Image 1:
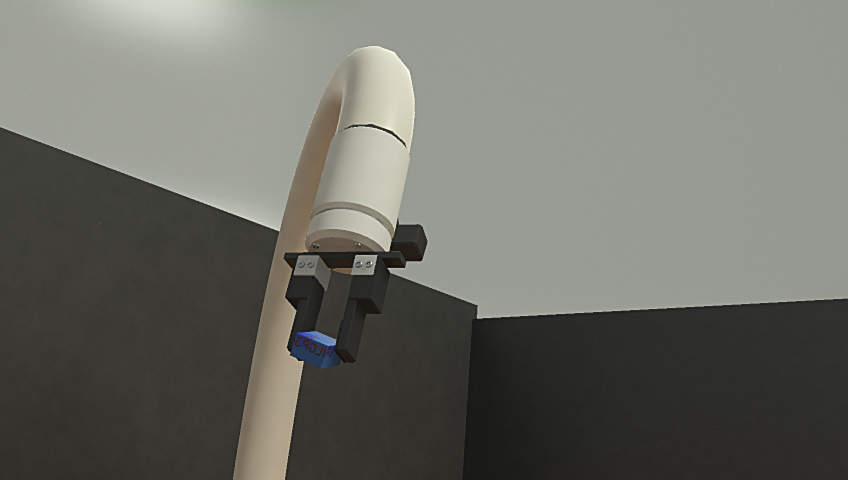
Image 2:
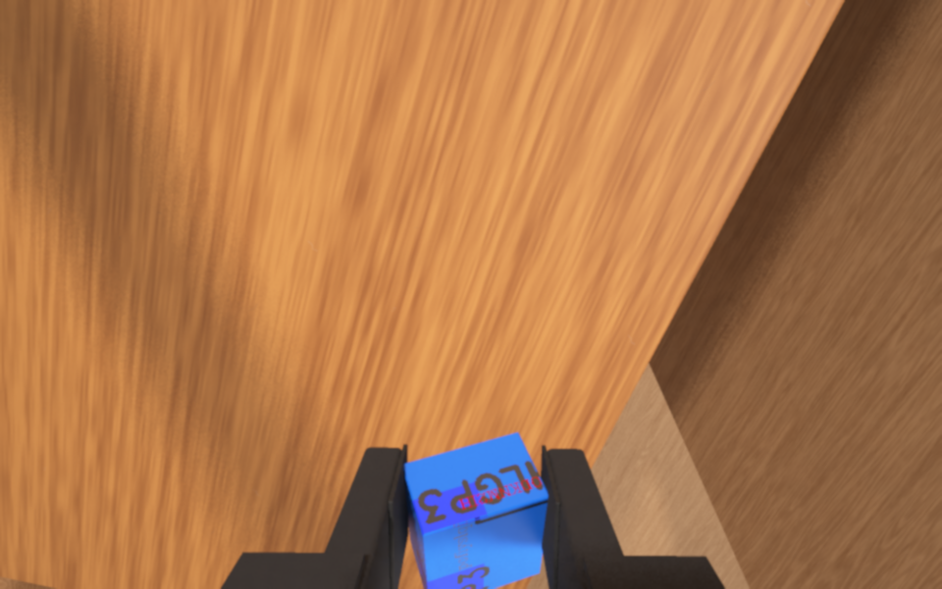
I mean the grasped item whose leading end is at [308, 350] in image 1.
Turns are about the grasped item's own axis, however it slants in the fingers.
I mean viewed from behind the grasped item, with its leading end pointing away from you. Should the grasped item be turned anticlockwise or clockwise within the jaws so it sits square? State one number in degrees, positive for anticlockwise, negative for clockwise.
-19.3
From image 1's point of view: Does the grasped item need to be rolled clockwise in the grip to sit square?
no
